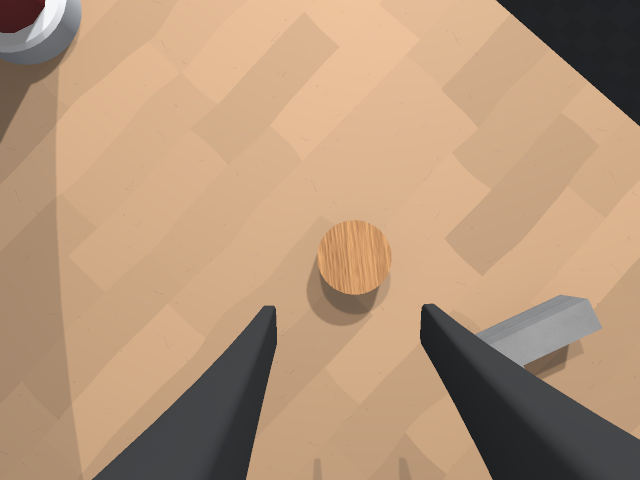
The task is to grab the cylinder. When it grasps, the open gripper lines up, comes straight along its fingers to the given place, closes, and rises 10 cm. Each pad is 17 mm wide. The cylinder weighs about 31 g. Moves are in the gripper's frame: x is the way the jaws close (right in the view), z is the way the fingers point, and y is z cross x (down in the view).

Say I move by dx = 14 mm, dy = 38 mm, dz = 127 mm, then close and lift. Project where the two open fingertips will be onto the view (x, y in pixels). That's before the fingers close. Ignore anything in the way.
[318, 295] and [389, 294]

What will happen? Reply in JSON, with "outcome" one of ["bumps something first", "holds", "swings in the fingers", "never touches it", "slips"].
{"outcome": "slips"}
